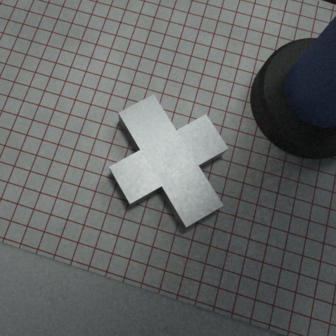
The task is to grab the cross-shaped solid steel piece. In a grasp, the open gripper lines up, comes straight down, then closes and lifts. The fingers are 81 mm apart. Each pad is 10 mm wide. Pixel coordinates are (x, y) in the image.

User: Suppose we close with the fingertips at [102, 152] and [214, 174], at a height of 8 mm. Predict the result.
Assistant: It's held firmly, and lifts cleanly.
